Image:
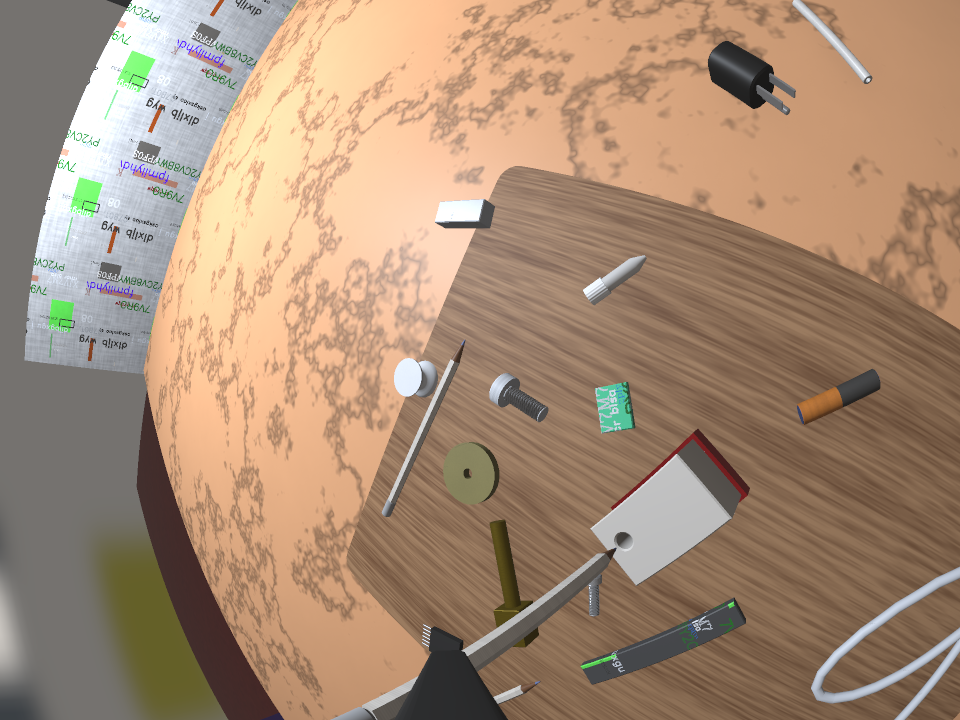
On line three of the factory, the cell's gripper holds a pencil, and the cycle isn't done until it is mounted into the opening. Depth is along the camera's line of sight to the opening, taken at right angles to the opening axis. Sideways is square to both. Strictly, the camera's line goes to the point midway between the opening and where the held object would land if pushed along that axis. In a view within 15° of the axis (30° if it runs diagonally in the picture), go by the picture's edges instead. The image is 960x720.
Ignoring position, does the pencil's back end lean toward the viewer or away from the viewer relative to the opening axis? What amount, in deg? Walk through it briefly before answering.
If it were straight, the pencil would be seen about 34° from end-on
It's seen about 29° from end-on
Its back end leans 34 - 29 = 5° toward the viewer, so its leading end points away from the viewer
=> toward, 5°

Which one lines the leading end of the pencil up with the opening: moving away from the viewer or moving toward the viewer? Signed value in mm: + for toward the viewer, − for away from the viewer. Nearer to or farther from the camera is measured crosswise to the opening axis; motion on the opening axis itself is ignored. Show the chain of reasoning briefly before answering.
Leading end at (616, 548), opening at (623, 541)
Gap along the axis ≈ 8.7 mm
Pushed straight in, it lands at (623, 540)
Its miss has a component of 0.8 px toward the viewer
Scale that way ≈ 1.86 px/mm
Offset = 0.8 / 1.86 = 0.4 mm
=> -0.4

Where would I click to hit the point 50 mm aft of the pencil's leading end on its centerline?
(561, 595)

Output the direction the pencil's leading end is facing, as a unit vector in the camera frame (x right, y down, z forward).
[0.63, 0.05, 0.77]

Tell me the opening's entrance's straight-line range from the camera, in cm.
19.9 cm

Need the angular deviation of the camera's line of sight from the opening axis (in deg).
33°

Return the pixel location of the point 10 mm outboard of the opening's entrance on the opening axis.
(614, 550)

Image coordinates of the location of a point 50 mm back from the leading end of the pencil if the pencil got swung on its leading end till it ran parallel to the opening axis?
(555, 603)
